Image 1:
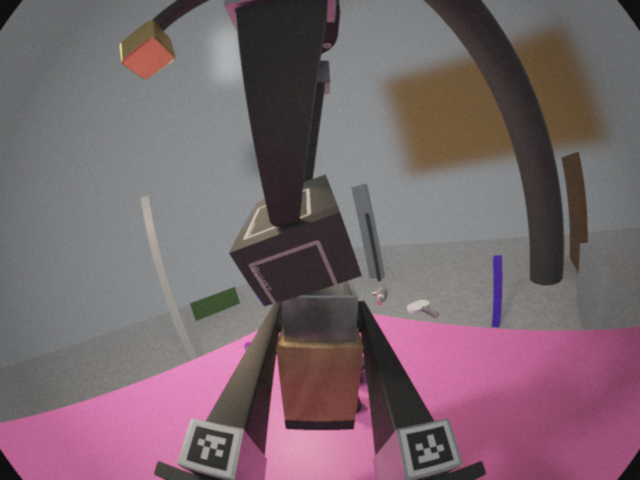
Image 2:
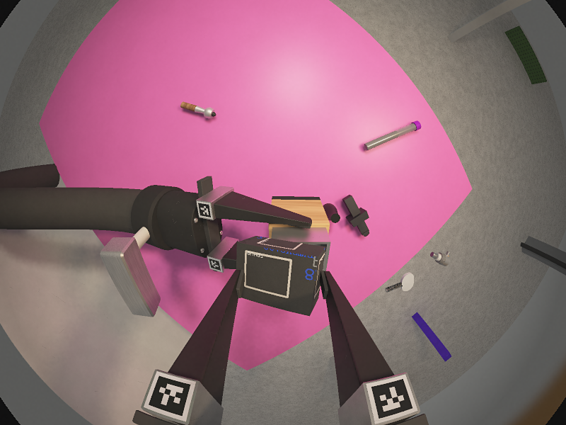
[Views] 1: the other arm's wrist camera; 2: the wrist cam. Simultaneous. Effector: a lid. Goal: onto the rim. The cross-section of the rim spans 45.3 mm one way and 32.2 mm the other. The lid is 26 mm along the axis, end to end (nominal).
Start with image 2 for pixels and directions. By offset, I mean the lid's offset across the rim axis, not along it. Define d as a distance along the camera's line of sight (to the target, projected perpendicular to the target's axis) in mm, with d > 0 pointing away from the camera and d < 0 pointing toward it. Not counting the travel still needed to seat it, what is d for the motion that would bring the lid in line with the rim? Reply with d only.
6
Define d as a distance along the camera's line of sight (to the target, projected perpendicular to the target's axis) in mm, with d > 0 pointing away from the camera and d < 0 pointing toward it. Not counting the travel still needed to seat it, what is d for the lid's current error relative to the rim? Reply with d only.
-6
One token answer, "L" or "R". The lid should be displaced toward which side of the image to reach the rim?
R
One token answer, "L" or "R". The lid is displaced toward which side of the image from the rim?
L
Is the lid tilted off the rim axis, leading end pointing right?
Yes
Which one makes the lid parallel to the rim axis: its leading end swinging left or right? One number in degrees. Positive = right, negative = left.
-19
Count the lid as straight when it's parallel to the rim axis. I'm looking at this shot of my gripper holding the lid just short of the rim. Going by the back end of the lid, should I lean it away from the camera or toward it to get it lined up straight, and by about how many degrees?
Away from the camera, 23°
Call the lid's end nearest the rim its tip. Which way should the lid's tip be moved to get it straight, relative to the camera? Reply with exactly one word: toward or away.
toward
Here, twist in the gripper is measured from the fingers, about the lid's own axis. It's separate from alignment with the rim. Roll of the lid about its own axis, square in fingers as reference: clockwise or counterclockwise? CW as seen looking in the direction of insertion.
Clockwise
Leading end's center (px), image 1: x=309, y=255
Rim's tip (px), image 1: x=320, y=281
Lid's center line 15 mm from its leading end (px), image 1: x=296, y=227
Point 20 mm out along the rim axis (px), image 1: x=320, y=242
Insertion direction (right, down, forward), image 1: [0.00, 0.99, 0.13]
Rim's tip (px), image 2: x=300, y=258
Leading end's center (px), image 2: x=286, y=267
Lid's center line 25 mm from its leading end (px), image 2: x=272, y=279
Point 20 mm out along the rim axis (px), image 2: x=301, y=275
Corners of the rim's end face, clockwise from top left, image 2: x=270, y=241, x=330, y=241, x=325, y=273, x=271, y=273
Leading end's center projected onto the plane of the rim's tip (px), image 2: x=286, y=253
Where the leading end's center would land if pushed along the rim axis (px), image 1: x=309, y=288
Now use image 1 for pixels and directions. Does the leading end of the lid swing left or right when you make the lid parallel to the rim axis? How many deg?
Left, 21°
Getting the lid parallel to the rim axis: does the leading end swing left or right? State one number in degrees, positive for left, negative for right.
21
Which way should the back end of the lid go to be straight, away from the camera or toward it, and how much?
Away from the camera, 22 degrees.
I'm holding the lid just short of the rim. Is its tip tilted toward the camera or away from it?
Away from the camera.
